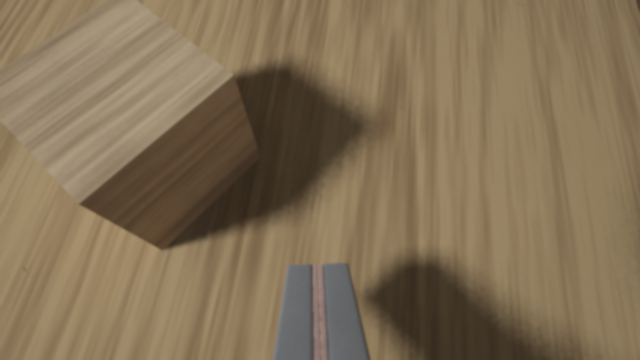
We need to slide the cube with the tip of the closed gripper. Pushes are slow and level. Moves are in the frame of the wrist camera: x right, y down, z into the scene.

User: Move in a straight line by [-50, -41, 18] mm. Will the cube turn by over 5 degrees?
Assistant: No.
